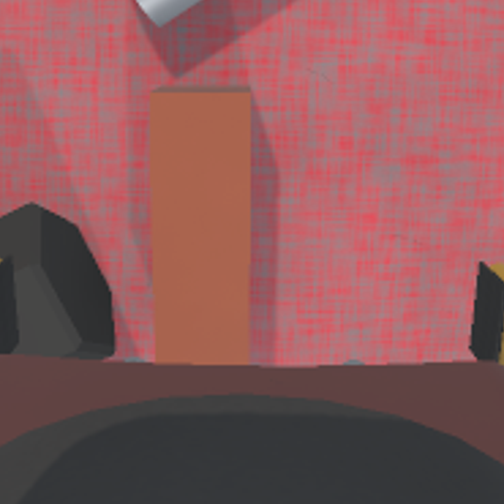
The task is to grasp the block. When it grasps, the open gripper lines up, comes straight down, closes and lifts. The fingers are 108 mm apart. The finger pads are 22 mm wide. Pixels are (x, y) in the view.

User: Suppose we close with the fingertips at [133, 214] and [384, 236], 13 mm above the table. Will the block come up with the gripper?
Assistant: Yes
